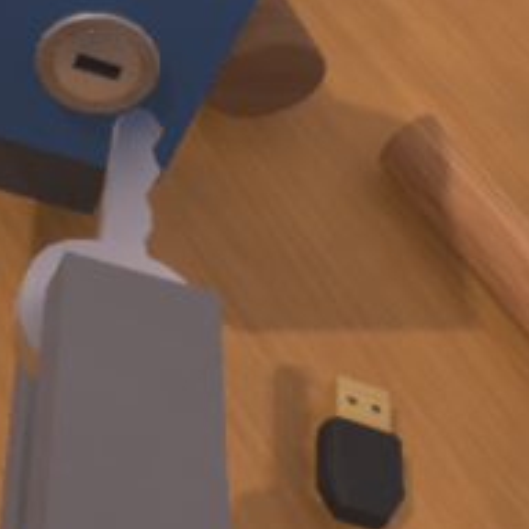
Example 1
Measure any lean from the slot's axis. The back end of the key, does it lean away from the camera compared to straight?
No
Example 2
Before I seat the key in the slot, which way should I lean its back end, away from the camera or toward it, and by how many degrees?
Away from the camera, by 2 degrees.
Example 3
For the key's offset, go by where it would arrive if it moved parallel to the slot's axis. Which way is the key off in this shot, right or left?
It's off to the right.
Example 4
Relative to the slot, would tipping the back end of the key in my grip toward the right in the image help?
Yes
